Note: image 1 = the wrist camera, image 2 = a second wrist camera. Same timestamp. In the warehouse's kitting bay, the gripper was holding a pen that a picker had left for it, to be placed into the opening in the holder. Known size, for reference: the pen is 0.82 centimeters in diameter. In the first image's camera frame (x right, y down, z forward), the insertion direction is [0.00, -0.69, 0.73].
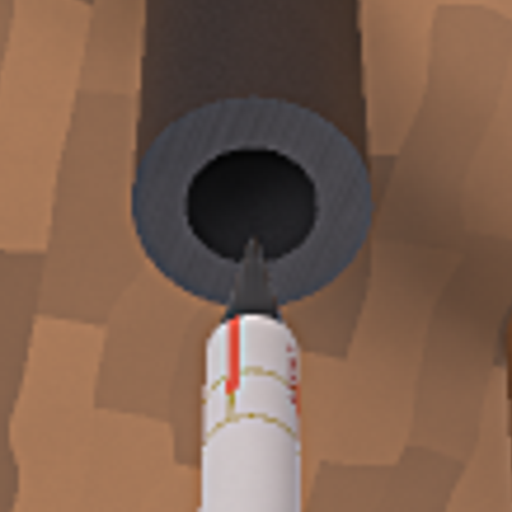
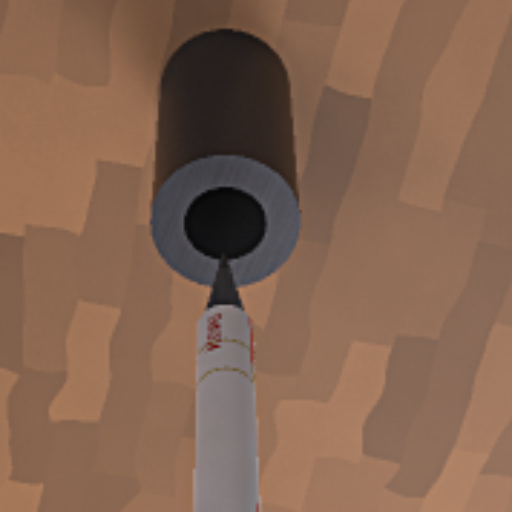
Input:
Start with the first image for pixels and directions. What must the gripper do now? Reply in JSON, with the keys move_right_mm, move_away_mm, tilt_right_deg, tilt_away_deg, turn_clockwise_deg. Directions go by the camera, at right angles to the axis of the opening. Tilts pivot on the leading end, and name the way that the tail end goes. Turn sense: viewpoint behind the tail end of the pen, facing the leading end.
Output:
{"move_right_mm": -0.2, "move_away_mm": 1.1, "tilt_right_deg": 0, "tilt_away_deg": 0, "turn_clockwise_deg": 0}
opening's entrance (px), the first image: (251, 206)
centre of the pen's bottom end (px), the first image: (253, 240)
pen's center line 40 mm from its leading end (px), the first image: (250, 496)
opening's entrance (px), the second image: (225, 224)
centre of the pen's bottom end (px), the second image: (224, 256)
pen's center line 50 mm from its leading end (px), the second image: (226, 466)
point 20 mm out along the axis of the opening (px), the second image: (225, 294)
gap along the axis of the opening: 7.8 mm
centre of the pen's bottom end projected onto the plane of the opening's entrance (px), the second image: (224, 230)
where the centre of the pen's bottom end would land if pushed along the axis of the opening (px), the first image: (253, 197)
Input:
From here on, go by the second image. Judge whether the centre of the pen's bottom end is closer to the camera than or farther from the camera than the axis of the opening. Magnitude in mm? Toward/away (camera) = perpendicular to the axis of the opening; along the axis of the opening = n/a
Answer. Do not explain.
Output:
farther, 1.1 mm
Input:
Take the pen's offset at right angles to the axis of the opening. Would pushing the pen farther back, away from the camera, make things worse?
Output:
Yes
